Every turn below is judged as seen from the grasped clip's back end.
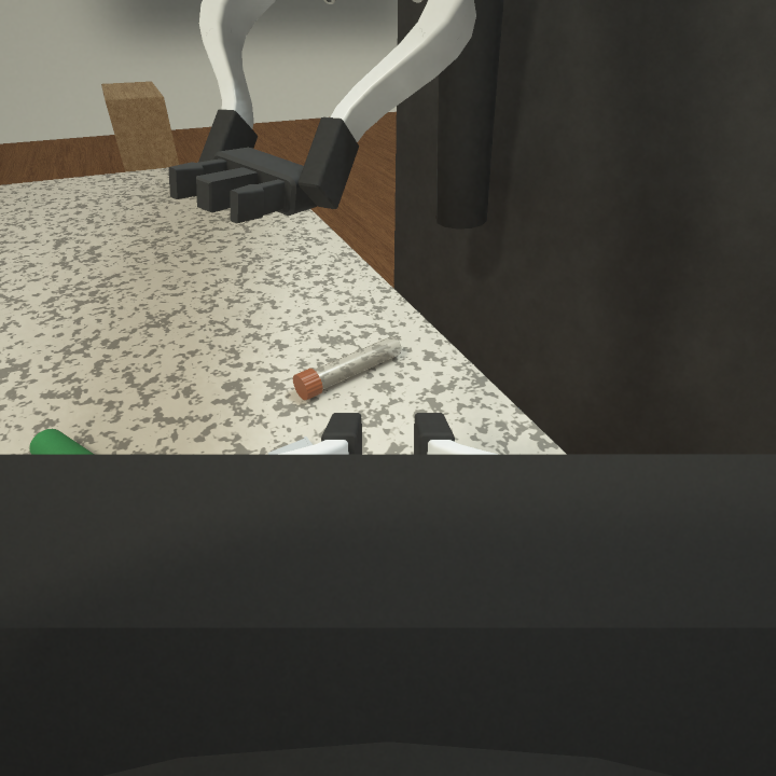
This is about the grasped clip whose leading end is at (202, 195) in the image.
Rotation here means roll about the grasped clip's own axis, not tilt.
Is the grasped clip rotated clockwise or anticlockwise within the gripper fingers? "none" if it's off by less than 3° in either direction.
Anticlockwise
